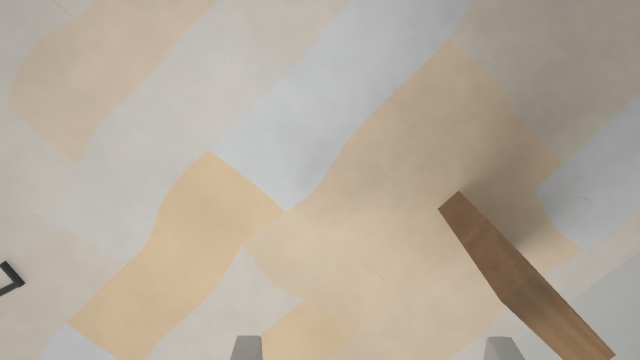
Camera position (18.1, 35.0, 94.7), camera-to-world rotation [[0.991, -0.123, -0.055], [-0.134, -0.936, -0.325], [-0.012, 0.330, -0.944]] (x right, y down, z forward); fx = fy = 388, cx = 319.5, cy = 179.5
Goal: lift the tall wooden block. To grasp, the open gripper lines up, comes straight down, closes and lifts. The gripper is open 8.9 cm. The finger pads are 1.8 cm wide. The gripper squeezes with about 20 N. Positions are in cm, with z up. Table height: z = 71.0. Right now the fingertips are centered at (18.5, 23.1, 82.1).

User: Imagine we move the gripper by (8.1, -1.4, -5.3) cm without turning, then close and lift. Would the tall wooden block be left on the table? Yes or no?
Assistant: No

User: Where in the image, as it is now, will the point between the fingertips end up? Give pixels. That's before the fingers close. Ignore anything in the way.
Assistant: (514, 282)
